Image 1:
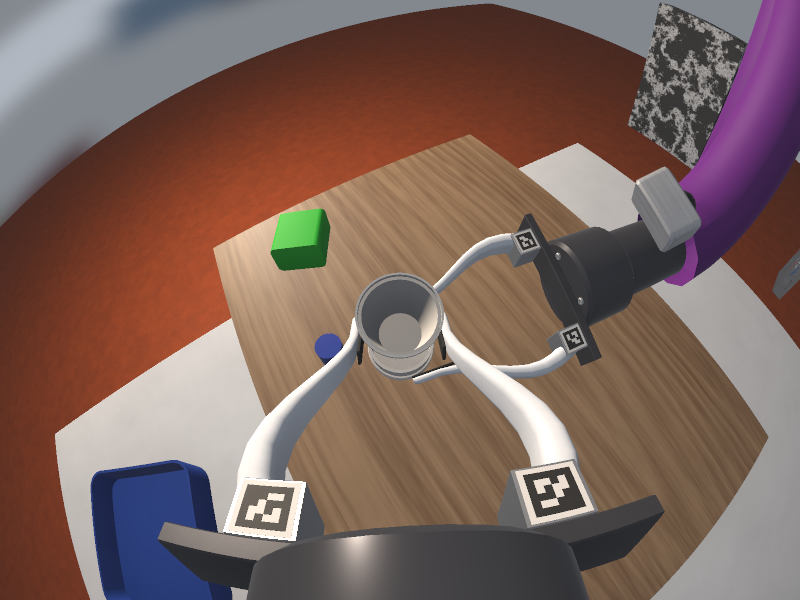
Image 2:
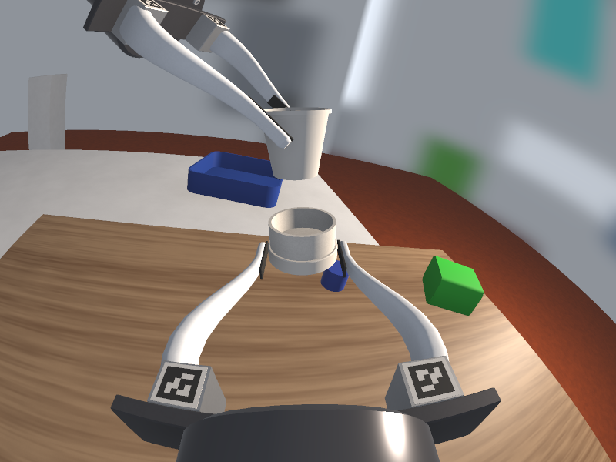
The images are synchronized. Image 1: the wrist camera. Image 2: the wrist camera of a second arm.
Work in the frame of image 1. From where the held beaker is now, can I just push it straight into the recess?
Yes. It's lined up and straight, so slide it straight in.

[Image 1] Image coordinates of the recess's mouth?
(400, 340)

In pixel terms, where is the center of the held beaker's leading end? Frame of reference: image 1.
(400, 334)

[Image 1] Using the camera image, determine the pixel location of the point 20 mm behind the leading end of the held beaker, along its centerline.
(399, 323)

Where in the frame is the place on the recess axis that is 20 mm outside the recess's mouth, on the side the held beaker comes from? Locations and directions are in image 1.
(400, 331)

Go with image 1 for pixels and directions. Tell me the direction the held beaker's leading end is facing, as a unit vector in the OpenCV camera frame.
[0.01, 0.34, 0.94]

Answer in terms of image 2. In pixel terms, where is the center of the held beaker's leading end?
(295, 173)

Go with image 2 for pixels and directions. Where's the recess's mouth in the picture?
(302, 220)

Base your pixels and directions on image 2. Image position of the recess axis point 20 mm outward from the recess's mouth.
(301, 187)

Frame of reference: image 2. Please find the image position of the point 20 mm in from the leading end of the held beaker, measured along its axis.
(294, 137)

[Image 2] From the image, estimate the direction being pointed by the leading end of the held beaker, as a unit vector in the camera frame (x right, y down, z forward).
[0.01, 0.88, 0.47]

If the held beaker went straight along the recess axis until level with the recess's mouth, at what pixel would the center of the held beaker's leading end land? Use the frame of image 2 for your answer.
(296, 219)

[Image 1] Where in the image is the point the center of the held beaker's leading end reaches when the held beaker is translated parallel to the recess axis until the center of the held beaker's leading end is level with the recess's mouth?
(400, 345)
